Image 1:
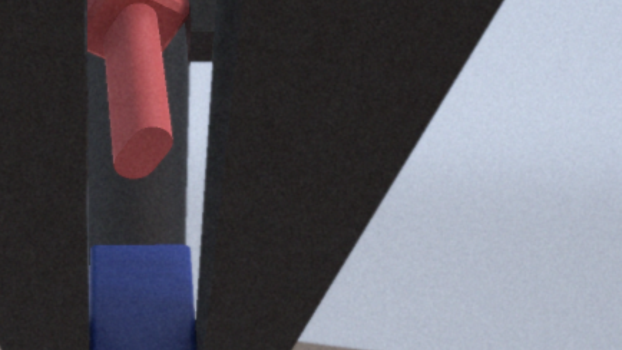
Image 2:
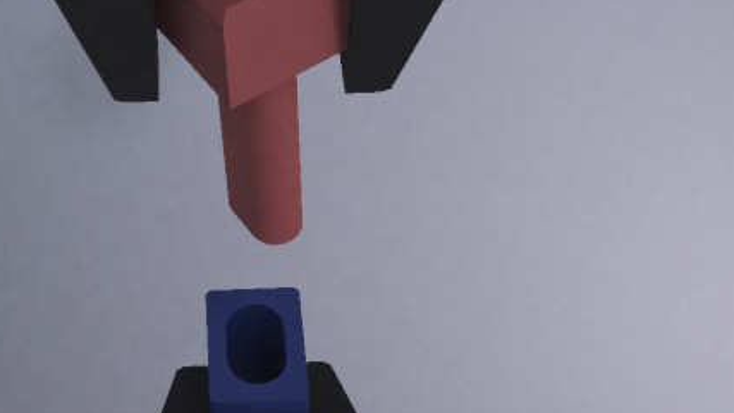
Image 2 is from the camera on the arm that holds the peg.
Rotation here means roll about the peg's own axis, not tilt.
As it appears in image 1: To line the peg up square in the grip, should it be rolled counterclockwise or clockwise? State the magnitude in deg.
Counterclockwise, 30°
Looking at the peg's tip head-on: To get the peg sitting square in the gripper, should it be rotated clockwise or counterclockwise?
Counterclockwise
